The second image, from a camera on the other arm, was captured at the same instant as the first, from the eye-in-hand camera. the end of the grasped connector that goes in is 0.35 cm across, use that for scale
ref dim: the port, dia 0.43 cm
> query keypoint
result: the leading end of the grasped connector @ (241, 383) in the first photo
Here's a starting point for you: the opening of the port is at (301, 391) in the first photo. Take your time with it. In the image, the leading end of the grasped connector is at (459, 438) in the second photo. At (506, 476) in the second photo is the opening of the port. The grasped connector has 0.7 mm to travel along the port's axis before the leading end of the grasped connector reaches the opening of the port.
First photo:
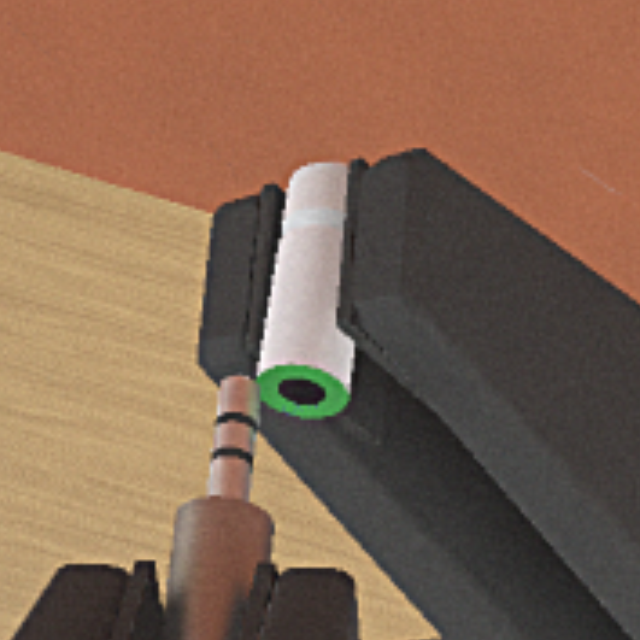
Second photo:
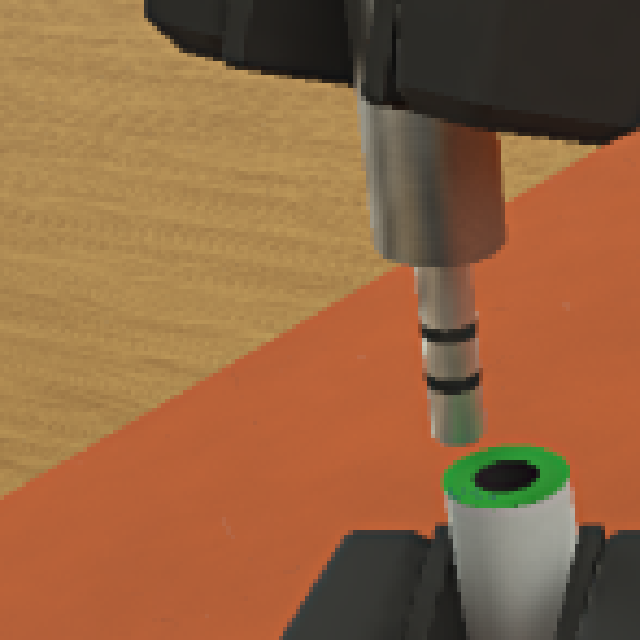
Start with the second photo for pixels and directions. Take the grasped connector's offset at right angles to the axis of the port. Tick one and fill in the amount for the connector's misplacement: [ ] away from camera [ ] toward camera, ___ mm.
Away from camera, 4.5 mm
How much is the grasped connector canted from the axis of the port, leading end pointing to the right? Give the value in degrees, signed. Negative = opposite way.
-2.7
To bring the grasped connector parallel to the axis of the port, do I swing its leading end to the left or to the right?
right
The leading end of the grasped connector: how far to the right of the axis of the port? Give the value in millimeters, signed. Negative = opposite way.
-2.6
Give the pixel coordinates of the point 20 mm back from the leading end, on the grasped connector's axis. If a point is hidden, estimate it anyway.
(431, 146)
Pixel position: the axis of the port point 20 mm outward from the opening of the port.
(465, 181)
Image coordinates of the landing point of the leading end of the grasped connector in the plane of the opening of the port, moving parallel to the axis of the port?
(460, 447)
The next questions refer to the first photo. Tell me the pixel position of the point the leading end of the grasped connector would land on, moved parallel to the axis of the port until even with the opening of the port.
(242, 376)
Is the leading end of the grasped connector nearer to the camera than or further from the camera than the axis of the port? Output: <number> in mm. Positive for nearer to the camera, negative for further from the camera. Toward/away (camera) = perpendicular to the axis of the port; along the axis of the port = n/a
0.6
